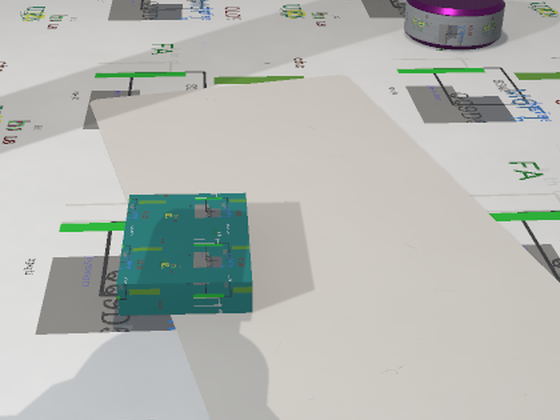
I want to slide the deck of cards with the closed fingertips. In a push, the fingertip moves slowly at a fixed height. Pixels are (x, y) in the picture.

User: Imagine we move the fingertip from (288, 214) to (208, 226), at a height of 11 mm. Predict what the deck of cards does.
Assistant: It slides, and turns counterclockwise by about 15° (seen from above).
